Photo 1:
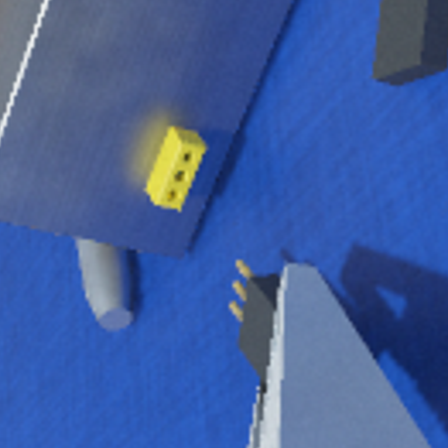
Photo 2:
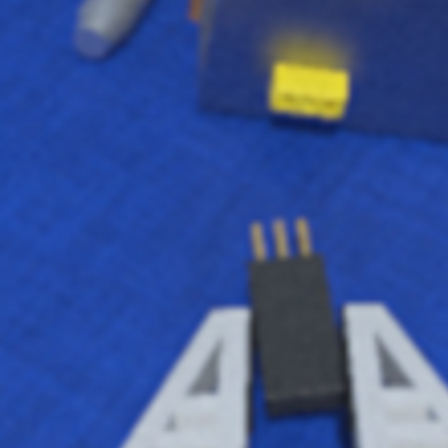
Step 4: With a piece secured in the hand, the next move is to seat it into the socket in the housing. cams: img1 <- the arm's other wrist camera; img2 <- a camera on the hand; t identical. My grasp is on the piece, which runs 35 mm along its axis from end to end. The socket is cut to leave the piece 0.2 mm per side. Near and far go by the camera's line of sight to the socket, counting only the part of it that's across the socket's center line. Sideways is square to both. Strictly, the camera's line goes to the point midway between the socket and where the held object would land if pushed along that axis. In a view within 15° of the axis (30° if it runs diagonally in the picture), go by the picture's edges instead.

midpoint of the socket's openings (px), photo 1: [181, 177]
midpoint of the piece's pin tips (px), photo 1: [237, 284]
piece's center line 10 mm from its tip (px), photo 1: [259, 313]
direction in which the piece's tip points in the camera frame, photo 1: [-0.30, -0.44, 0.84]
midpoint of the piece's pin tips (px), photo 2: [278, 224]
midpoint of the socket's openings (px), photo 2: [308, 104]
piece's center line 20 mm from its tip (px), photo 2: [294, 322]
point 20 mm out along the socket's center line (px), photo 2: [312, 190]
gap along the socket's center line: 25.0 mm
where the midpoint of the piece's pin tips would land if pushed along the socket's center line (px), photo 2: [276, 115]
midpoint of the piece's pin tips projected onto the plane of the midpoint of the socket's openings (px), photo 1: [189, 206]

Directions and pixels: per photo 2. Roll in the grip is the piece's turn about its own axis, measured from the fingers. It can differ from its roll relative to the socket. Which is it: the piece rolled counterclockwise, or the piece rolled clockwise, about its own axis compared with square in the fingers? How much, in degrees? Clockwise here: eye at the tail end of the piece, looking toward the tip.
0 degrees

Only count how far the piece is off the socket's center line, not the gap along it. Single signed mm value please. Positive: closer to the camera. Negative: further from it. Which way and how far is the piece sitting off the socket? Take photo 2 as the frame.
-2.3

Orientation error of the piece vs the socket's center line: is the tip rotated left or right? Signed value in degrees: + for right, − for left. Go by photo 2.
-6

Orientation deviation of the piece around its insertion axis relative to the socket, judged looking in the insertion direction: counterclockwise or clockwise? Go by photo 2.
counterclockwise

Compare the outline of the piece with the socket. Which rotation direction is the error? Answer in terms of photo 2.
Counterclockwise

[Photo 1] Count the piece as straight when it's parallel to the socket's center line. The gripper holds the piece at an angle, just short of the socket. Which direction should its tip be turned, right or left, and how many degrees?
Right, 3 degrees

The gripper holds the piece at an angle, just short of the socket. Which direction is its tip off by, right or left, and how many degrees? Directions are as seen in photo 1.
Left, 3 degrees
